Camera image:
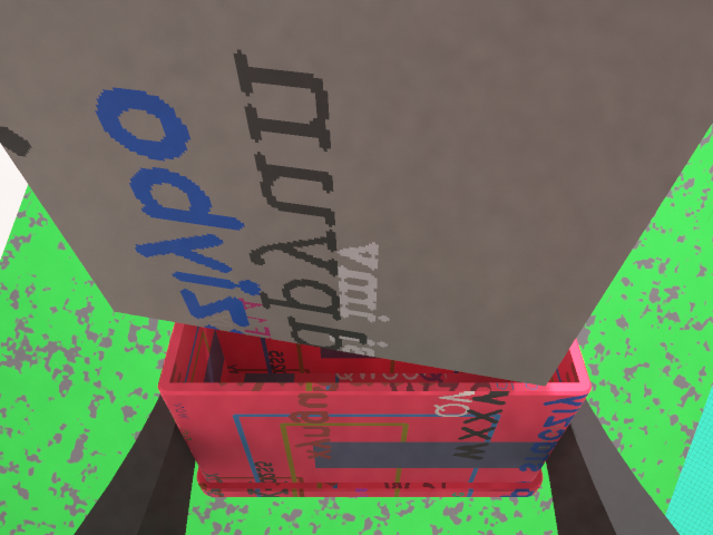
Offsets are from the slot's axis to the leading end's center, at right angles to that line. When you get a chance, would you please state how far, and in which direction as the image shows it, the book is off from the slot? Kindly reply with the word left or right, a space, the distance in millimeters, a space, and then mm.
left 5.7 mm

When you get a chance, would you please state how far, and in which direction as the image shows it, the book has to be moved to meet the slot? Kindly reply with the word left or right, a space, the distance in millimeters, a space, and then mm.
right 5.7 mm

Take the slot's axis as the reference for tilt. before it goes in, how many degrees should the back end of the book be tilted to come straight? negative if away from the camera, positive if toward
-5°

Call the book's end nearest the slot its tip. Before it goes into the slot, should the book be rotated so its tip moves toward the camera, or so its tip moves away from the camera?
It should be rotated so its tip moves toward the camera.

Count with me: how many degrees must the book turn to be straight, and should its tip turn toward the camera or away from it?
5 degrees, toward the camera.

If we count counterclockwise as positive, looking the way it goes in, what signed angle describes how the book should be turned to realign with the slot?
11°

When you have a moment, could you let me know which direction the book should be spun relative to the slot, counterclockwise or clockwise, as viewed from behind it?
Counterclockwise

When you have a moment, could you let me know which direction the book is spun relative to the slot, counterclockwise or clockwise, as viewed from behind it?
Clockwise
